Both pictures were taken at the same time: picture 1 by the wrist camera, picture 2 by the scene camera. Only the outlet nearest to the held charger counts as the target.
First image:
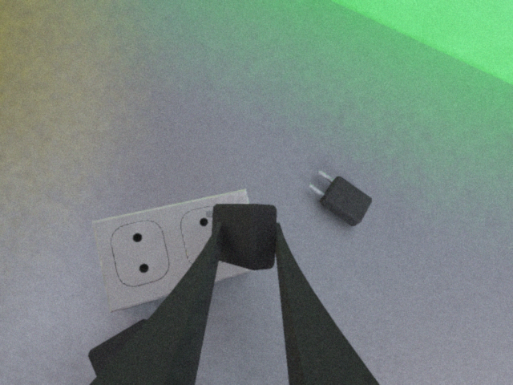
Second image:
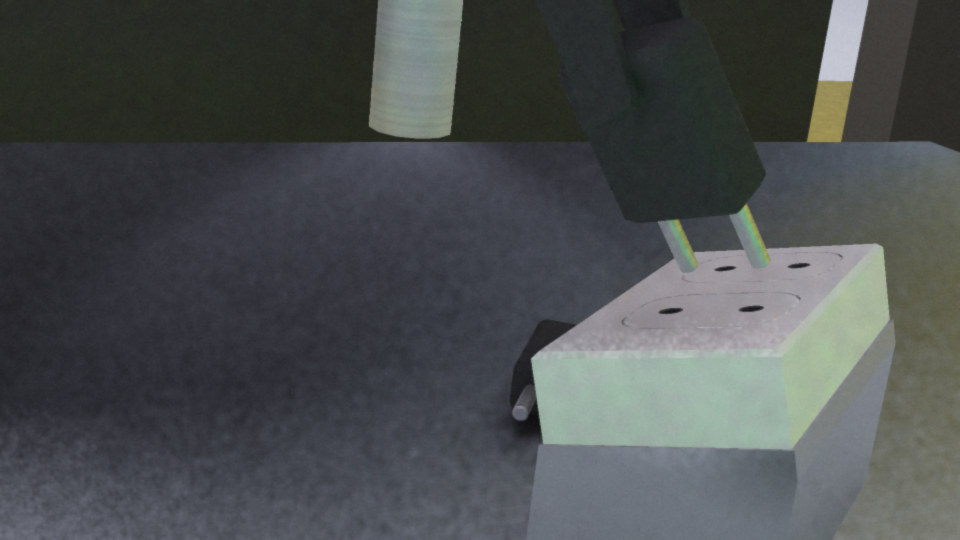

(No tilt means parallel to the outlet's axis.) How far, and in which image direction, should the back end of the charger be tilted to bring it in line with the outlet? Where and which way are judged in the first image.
21° to the left
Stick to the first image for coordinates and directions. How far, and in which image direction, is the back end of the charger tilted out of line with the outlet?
21° to the right
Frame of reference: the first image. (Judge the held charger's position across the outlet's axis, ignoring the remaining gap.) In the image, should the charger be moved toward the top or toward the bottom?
Bottom
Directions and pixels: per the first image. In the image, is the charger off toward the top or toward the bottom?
Top
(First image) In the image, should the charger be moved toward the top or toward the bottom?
Bottom
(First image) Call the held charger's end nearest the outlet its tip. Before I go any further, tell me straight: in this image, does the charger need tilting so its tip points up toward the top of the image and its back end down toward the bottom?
No
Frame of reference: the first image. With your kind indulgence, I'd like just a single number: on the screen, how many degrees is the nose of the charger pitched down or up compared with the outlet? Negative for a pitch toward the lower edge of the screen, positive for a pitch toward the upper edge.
+5°
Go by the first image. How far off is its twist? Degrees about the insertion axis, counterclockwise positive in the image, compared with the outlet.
-14
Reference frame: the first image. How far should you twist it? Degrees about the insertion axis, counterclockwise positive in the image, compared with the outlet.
+14
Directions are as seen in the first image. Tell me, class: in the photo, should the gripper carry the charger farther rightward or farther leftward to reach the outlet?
It should carry it farther rightward.
